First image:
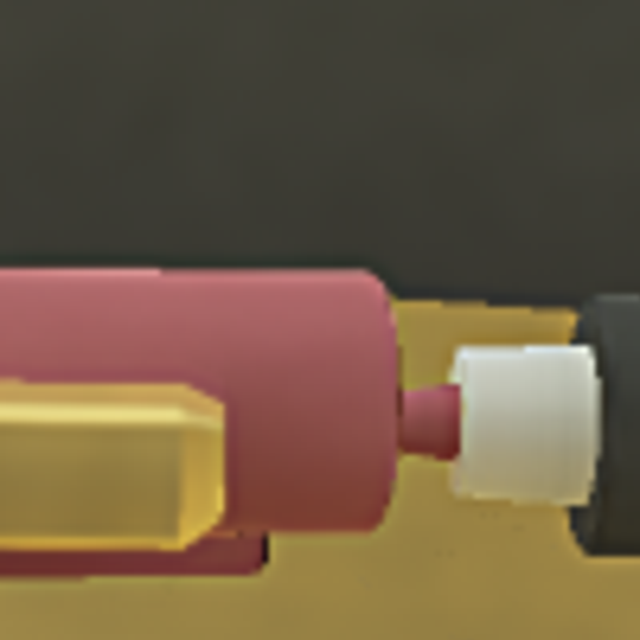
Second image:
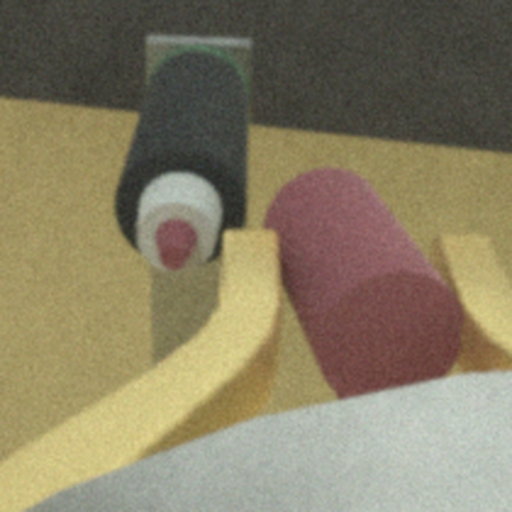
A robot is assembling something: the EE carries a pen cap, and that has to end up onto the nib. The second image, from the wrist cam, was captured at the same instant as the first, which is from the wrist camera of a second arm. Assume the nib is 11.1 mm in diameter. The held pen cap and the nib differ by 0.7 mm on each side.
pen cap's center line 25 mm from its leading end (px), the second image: (381, 323)
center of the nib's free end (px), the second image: (173, 258)
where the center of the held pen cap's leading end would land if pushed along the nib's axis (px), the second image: (322, 220)
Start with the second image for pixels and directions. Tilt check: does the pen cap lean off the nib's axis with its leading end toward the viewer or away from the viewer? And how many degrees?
away, 1°
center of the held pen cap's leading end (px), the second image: (323, 224)
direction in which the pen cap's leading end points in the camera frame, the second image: [-0.23, -0.41, 0.88]
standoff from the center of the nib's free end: 1.4 mm
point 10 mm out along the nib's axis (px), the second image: (167, 297)
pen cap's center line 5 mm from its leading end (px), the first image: (285, 403)
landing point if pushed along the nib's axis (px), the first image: (394, 404)
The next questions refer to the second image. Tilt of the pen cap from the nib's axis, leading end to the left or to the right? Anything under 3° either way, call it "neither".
left
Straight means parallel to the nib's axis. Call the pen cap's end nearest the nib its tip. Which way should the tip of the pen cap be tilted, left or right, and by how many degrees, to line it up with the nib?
Right, 10 degrees
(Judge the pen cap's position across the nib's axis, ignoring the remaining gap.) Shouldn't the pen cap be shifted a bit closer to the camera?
No
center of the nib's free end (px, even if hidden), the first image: (371, 421)
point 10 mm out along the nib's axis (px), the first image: (224, 418)
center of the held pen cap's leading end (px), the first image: (370, 403)
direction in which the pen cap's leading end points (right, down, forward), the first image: [0.95, -0.01, 0.30]
